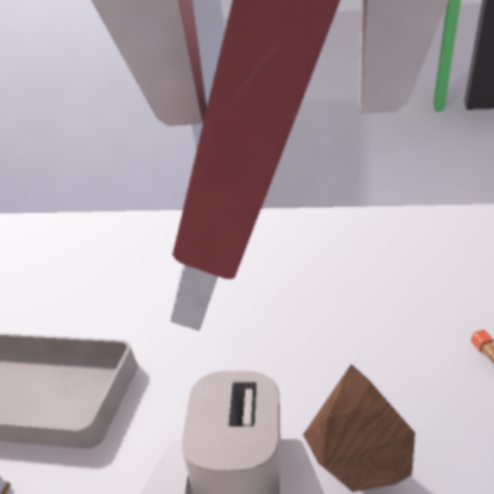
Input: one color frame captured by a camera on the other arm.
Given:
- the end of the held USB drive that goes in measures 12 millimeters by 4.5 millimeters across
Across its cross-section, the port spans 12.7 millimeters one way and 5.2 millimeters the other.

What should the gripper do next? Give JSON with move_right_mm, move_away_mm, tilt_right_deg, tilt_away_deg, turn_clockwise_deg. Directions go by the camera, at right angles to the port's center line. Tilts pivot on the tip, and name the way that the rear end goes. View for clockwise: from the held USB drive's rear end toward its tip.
{"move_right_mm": 6.5, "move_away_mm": 4.3, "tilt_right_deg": -21, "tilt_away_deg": 10, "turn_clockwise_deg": -1}
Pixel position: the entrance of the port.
[243, 403]
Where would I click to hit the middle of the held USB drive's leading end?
[190, 300]
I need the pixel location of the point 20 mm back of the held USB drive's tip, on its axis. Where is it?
[226, 178]
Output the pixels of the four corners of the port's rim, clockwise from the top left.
[232, 381], [257, 381], [254, 427], [228, 427]
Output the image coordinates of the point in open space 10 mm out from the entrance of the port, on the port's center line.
[239, 365]
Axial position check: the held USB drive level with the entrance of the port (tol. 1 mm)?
No
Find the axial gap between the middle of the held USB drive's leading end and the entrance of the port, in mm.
28.0
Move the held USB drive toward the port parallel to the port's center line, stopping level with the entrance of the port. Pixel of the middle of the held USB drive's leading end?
[212, 423]
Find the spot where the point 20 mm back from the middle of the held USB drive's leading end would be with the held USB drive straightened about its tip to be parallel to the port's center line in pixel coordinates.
[163, 156]
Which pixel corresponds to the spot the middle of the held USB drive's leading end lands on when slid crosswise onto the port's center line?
[230, 279]
